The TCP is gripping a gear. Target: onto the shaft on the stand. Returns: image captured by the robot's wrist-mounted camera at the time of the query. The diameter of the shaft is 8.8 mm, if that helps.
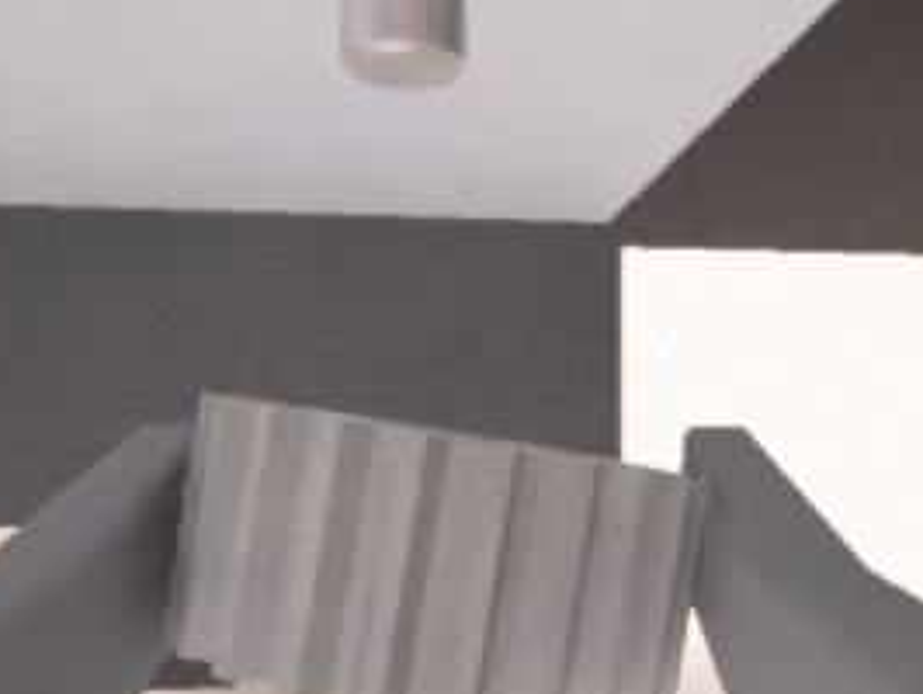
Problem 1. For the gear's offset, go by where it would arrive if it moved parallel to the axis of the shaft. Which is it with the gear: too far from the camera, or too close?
Too far from the camera, 13.7 mm.
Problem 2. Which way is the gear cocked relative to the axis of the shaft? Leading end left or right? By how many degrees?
Right, 10°
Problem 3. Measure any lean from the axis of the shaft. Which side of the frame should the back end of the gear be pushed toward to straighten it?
Right
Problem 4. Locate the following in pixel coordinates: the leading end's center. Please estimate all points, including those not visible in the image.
(462, 435)
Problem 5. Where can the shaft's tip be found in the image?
(403, 71)
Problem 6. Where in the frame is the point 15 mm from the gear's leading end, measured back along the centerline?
(432, 612)
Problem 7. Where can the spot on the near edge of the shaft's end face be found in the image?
(401, 51)
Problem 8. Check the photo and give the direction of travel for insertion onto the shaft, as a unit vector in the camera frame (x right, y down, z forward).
[0.00, -1.00, 0.01]
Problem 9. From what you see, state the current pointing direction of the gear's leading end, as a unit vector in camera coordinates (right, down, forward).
[0.17, -0.99, 0.02]
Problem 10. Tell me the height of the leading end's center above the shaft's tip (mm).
25.7 mm
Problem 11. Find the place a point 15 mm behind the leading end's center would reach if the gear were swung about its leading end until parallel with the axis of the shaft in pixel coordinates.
(462, 614)
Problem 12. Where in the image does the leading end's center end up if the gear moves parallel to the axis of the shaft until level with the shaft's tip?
(462, 130)
